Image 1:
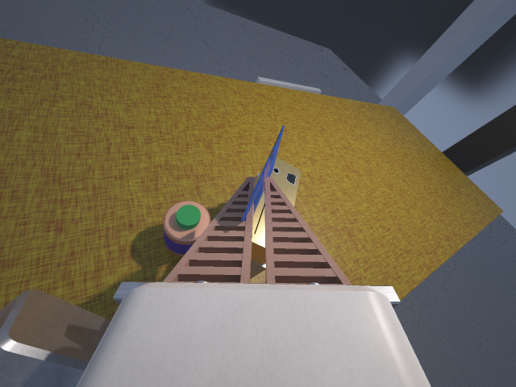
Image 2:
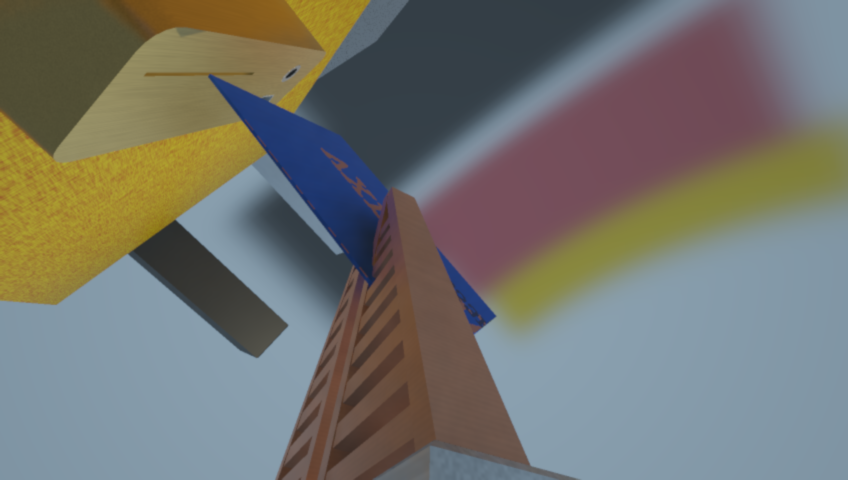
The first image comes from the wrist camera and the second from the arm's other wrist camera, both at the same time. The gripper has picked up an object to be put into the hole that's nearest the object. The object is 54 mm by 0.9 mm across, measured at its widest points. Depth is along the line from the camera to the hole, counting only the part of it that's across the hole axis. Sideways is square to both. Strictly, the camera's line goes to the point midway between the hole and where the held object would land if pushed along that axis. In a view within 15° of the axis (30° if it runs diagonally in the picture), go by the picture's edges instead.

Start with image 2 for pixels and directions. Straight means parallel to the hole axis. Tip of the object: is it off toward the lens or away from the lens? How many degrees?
Away from the lens, 32.6°
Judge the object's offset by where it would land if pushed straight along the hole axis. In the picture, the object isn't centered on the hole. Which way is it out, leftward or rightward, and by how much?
Rightward, 10 mm
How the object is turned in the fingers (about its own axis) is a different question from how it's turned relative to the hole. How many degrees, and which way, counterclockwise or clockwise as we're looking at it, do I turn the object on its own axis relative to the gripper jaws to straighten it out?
22.2 degrees counterclockwise
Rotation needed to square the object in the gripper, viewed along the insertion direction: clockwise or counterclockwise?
Counterclockwise
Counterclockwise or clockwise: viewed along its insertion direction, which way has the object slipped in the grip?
It has slipped clockwise in the grip.
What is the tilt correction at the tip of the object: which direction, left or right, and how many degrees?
Left, 2.0°
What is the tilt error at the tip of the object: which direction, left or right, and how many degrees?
Right, 2.0°
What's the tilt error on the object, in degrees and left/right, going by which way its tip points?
2.0° right
